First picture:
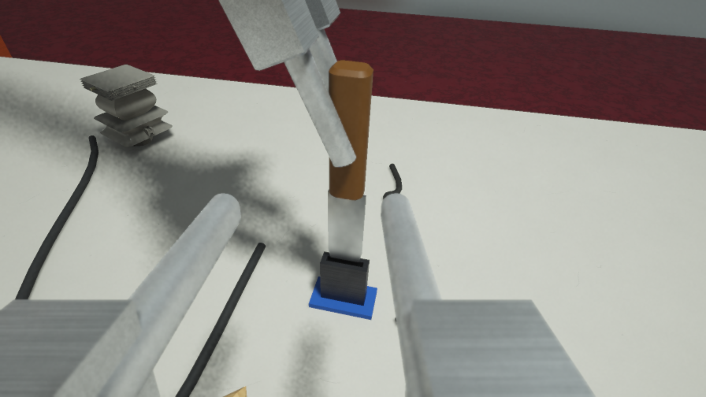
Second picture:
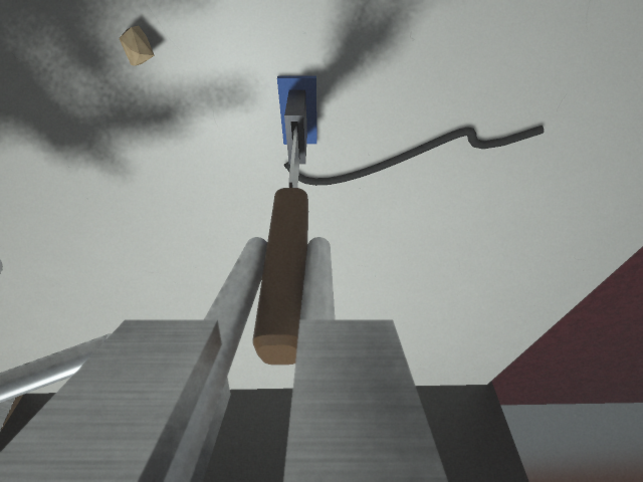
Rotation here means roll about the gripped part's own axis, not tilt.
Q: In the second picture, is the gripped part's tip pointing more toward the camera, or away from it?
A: away
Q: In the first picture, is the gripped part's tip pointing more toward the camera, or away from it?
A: away
